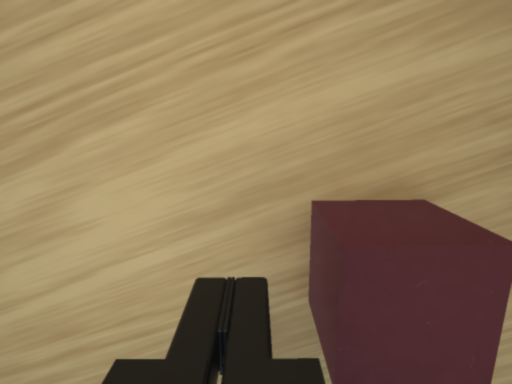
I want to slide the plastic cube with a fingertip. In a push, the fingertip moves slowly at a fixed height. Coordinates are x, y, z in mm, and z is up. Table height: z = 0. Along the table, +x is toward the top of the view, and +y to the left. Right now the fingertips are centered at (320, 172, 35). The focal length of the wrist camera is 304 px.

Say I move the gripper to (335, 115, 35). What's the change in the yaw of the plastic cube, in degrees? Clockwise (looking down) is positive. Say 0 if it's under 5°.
22

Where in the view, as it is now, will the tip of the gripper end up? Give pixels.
(388, 257)

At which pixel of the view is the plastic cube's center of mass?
(386, 280)

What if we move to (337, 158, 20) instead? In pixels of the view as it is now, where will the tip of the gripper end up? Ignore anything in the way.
(269, 237)

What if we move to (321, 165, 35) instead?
(251, 290)

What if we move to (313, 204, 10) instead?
(168, 277)
